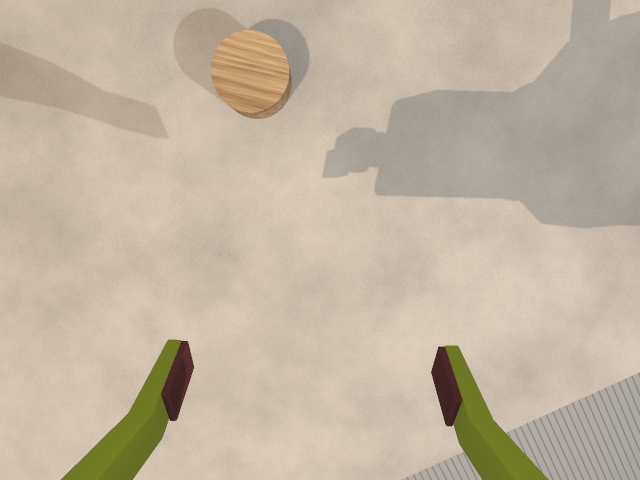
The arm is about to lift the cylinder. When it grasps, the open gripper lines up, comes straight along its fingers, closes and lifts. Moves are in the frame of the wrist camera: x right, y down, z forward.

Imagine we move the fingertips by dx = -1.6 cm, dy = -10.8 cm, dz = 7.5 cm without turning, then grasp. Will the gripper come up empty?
No
